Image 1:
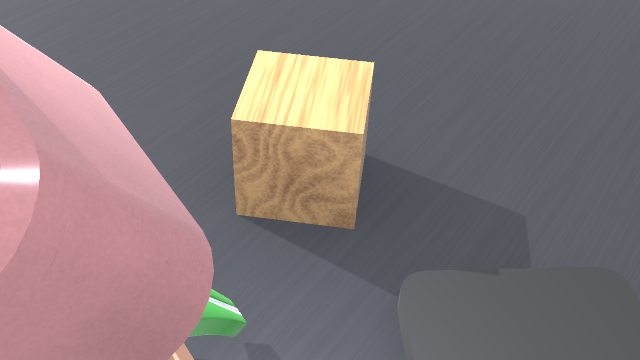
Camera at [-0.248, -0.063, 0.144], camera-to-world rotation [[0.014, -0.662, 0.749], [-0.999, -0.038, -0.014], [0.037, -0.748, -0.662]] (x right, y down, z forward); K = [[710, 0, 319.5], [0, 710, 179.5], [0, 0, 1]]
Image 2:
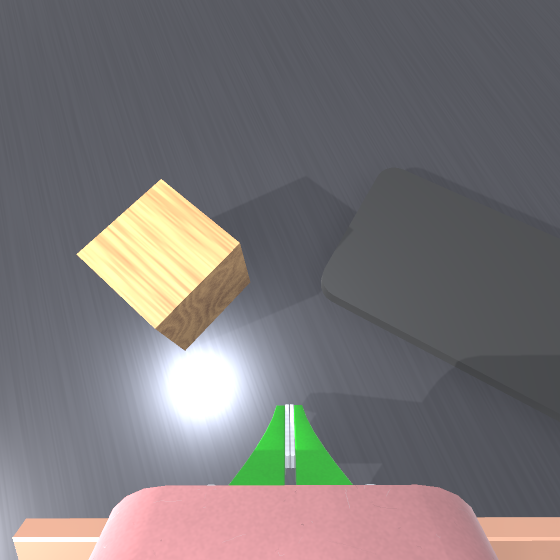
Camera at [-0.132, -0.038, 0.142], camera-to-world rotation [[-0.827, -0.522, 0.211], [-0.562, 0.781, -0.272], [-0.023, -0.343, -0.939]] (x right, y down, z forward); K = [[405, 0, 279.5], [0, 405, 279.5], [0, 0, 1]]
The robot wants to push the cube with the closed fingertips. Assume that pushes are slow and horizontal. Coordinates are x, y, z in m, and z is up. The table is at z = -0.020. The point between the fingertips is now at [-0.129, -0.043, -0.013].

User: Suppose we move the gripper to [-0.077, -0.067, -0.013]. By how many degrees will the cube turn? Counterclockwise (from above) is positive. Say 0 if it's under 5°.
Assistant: 14
